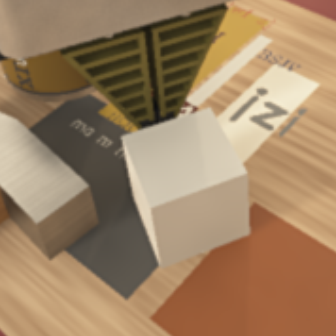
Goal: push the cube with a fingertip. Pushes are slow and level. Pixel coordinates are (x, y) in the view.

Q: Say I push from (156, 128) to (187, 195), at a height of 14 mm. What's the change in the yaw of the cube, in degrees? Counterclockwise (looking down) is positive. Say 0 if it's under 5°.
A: 0
